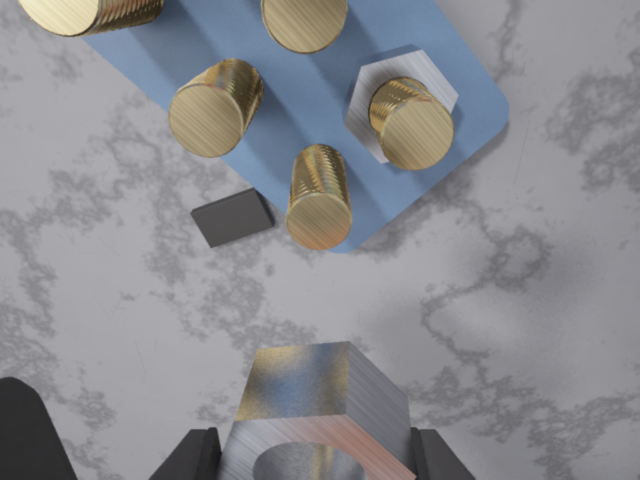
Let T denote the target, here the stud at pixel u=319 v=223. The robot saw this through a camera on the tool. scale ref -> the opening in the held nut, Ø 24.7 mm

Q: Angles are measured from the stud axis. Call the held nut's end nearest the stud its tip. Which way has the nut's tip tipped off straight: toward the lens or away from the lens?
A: Away from the lens, by 2°.

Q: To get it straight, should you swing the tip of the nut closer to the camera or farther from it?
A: closer

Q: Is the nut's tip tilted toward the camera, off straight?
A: No.

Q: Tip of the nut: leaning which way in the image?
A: Right

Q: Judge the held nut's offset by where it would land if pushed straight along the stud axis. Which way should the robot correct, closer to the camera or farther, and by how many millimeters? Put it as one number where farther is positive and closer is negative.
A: -20 mm

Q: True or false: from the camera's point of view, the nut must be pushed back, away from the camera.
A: False

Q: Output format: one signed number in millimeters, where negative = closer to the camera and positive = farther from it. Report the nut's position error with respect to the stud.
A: 20
